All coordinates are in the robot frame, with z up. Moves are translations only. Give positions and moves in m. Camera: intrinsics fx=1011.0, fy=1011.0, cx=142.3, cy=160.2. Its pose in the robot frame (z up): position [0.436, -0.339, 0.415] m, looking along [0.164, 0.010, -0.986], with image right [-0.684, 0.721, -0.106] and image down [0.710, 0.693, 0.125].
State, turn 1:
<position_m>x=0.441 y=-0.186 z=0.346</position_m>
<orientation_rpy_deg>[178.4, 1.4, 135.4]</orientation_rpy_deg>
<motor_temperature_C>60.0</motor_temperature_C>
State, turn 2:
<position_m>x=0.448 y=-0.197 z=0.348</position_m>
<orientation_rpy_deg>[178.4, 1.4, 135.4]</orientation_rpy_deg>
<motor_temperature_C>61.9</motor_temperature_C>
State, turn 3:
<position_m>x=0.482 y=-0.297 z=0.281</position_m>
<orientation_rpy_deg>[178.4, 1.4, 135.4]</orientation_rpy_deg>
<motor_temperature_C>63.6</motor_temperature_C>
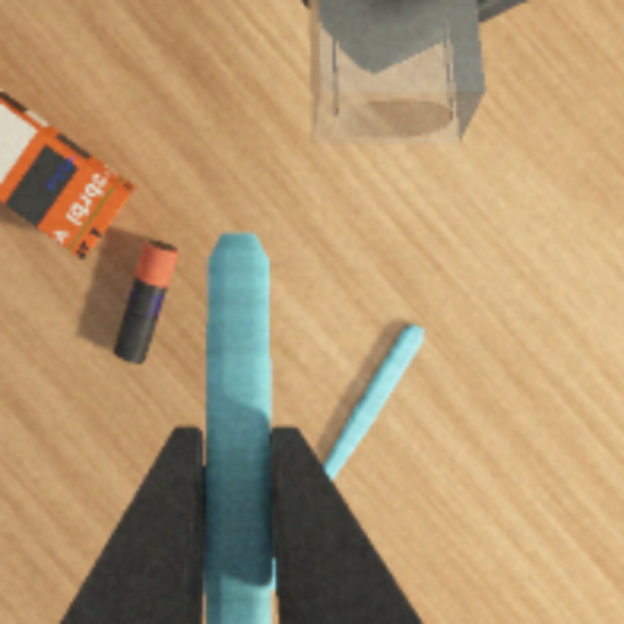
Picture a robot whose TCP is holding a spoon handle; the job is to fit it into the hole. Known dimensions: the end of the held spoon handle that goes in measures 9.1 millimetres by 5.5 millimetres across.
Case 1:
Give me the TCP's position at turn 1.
x=0.441 y=-0.186 z=0.346
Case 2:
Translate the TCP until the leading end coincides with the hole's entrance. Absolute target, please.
x=0.454 y=-0.295 z=0.297
